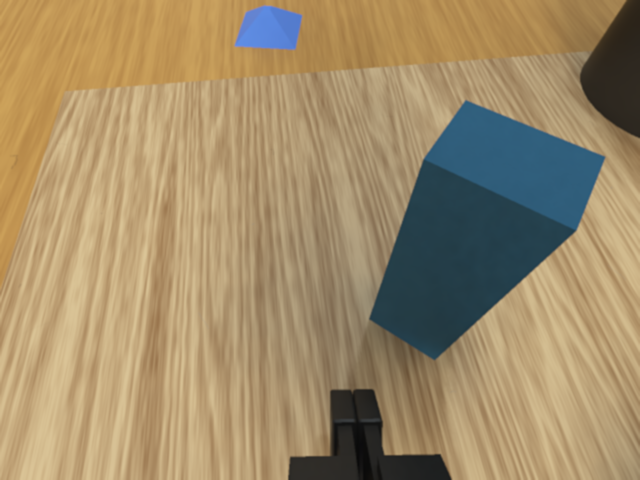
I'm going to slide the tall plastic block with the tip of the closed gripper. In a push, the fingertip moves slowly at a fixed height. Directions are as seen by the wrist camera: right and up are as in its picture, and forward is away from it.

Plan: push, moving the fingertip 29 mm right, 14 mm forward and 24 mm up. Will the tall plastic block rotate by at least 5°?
Yes.
